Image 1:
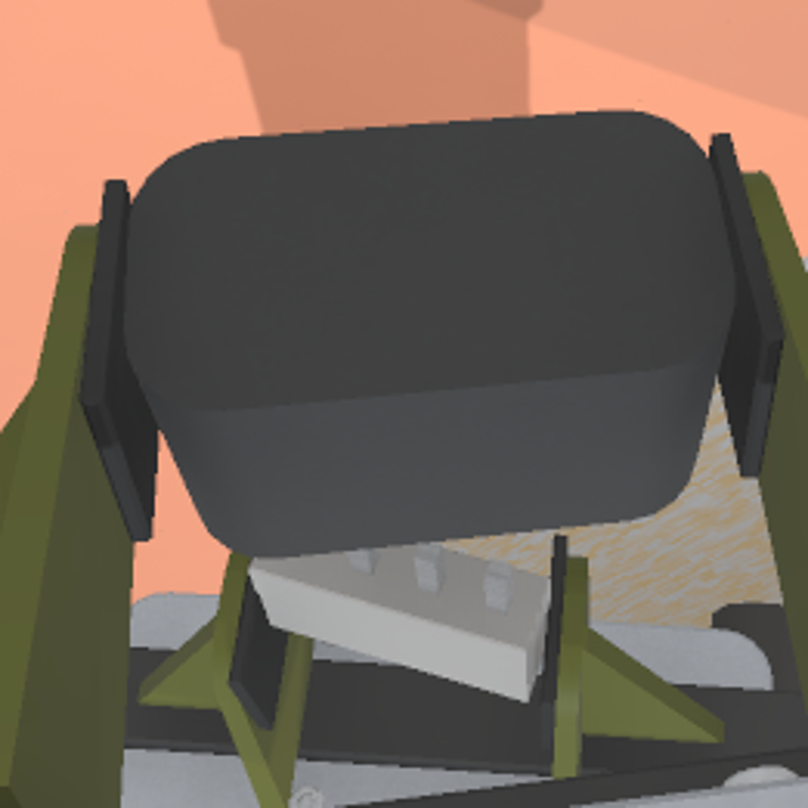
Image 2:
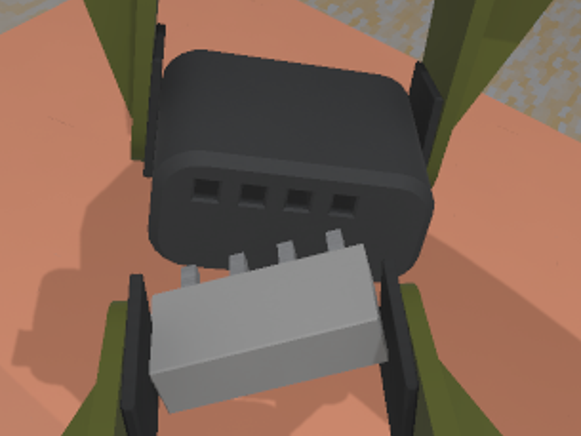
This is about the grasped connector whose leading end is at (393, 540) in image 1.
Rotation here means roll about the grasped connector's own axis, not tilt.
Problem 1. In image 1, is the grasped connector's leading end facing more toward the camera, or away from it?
toward
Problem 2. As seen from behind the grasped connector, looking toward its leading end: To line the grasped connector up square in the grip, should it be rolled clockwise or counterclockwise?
clockwise
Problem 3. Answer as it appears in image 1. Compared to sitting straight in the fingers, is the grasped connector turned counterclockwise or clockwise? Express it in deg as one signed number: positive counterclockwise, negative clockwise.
-13
